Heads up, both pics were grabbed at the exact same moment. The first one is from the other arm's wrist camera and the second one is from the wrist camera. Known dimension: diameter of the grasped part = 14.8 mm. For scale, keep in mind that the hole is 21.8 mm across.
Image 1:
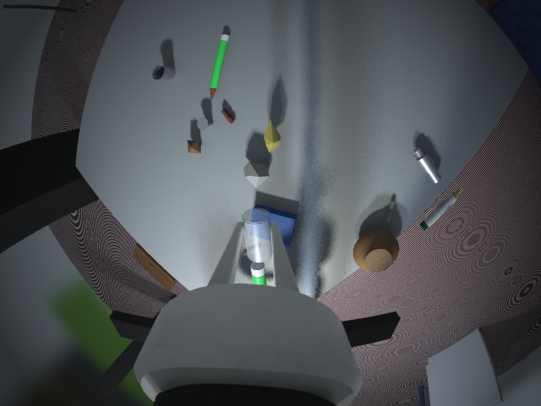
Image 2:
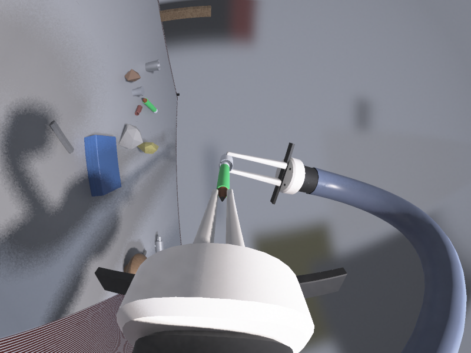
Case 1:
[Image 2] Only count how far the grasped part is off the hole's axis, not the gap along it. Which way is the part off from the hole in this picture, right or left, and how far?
Left, 2.2 mm
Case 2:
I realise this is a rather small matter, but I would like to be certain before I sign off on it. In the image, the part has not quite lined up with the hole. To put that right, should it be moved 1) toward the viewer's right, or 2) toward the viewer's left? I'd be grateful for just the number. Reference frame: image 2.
1
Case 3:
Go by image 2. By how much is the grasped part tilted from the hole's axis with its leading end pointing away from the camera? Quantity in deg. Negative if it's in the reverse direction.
0
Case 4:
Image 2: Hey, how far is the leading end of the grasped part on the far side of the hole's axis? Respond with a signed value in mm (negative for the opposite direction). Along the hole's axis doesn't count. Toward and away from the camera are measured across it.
-4.4
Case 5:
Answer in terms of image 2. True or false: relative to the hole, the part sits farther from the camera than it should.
False
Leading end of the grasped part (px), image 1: (257, 264)
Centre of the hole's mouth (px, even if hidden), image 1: (259, 254)
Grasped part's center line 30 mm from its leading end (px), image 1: (259, 283)
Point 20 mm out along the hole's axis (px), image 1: (261, 268)
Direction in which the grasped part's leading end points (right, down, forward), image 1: [-0.05, -0.88, -0.48]
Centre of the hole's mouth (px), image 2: (226, 166)
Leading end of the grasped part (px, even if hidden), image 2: (224, 166)
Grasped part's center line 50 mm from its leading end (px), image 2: (223, 176)
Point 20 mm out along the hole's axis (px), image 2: (225, 169)
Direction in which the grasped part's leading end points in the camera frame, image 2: [-0.02, -0.33, 0.94]
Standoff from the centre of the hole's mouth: 16.6 mm
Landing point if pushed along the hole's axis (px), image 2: (224, 163)
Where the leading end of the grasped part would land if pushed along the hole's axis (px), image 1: (256, 252)
